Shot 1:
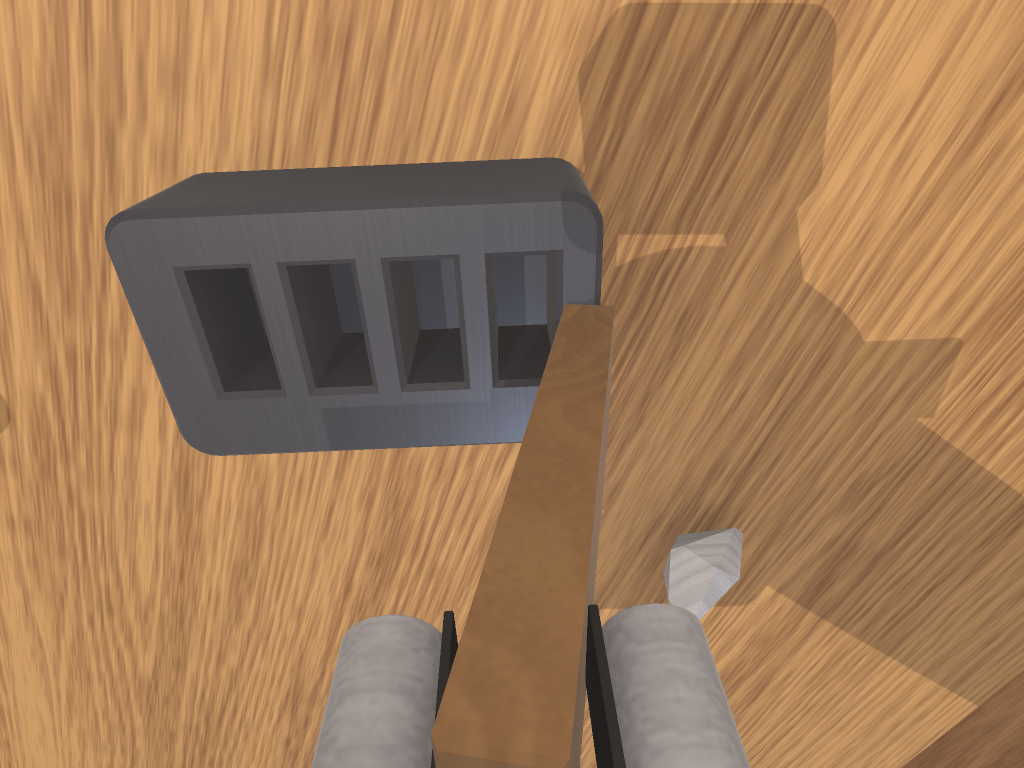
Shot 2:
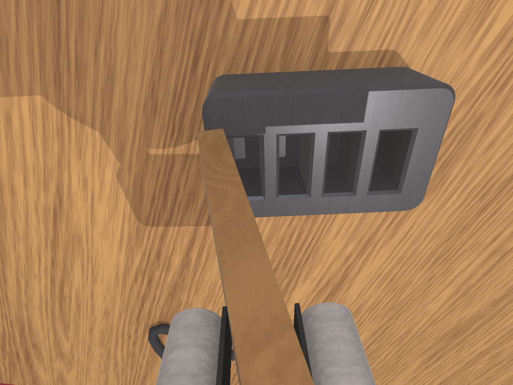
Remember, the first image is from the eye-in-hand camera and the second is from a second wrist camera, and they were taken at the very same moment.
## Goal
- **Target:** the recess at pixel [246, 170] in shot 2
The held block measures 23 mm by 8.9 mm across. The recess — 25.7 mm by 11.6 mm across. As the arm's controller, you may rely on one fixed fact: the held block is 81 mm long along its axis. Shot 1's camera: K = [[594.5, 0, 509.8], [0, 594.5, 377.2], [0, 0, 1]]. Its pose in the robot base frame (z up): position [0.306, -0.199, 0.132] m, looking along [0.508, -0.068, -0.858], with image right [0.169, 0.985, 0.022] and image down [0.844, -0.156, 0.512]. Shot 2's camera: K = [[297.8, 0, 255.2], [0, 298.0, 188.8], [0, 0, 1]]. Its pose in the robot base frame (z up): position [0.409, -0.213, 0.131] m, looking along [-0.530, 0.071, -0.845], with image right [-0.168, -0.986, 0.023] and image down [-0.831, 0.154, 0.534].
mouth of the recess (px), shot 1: (525, 323)
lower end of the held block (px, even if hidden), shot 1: (588, 361)
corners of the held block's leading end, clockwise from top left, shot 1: (568, 305), (611, 307), (606, 412), (566, 410)
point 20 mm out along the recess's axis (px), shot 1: (531, 378)
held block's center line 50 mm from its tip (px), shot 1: (556, 547)
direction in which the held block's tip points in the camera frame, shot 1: [0.19, -0.45, 0.87]
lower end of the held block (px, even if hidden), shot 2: (213, 159)
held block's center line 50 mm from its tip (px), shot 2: (239, 266)
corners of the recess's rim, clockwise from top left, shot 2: (228, 139), (260, 137), (262, 197), (233, 198)
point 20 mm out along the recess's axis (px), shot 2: (246, 199)
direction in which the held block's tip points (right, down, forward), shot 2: [-0.23, -0.57, 0.79]
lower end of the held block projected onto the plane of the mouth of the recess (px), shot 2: (214, 155)
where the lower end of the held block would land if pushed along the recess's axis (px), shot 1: (585, 353)
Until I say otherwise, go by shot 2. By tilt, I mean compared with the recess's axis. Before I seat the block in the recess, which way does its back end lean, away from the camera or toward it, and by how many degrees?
Away from the camera, by 1.6 degrees.
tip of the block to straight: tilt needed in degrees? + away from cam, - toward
+1.6°
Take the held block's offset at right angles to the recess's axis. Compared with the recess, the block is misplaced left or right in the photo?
Left
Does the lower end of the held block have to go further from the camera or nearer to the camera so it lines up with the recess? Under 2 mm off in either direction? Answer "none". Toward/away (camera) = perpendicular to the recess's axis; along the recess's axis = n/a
further
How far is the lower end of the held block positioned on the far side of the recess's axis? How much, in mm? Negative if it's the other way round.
-4.8
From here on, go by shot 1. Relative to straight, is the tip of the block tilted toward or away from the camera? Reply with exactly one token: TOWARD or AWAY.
AWAY
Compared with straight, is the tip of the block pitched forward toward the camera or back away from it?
The tip is pitched back away from the camera.
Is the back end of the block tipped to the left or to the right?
left
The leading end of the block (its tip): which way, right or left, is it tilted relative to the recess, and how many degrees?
Right, 11.1°
